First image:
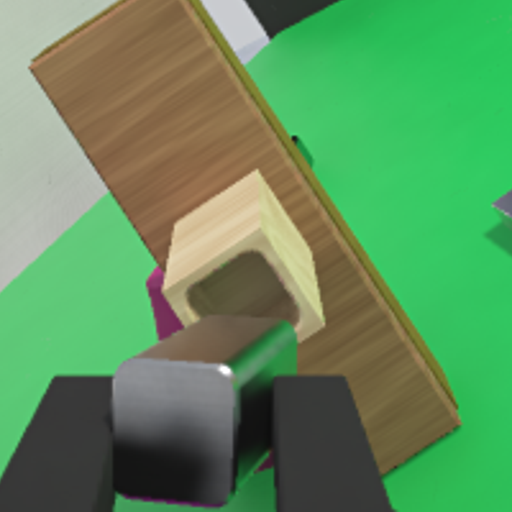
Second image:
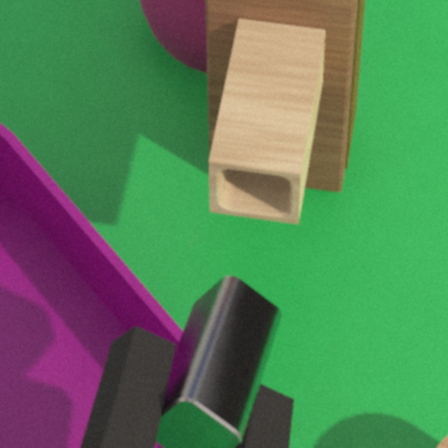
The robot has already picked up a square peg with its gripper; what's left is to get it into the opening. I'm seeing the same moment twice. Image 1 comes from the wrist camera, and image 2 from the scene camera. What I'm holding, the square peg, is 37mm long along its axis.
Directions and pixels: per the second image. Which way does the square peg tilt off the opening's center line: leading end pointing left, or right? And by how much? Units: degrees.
Right, 6 degrees
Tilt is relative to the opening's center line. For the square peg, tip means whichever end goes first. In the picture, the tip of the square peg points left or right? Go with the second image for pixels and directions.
right
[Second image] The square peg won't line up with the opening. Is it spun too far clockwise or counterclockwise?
It's spun 33° too far clockwise.
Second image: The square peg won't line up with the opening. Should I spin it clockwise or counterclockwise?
Spin it 33° counterclockwise.
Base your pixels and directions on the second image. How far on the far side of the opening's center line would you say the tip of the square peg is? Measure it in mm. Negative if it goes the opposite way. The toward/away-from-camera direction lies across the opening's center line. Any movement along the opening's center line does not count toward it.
-2
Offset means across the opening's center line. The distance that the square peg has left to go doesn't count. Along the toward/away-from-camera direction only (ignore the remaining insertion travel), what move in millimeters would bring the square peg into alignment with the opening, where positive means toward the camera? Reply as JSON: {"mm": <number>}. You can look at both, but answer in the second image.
{"mm": -2}
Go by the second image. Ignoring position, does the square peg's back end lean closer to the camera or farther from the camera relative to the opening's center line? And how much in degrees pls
Closer, 17 degrees
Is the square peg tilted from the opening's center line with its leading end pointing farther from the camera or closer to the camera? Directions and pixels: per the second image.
Farther
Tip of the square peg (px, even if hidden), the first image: x=245, y=371
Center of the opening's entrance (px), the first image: x=243, y=309
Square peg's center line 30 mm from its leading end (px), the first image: x=189, y=418
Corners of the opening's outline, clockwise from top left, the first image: x=180, y=296, x=256, y=245, x=306, y=322, x=230, y=372
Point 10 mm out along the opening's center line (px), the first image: x=243, y=331
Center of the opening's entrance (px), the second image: x=254, y=193
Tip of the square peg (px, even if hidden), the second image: x=237, y=309
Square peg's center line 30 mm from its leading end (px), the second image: x=202, y=409
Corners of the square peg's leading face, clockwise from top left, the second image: x=191, y=307, x=230, y=272, x=284, y=312, x=244, y=346
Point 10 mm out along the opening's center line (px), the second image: x=247, y=231
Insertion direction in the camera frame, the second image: [0.17, -0.77, 0.62]
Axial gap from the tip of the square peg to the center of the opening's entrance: 31 mm
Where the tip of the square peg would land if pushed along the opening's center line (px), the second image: x=260, y=190
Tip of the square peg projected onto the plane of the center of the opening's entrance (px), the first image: x=244, y=297
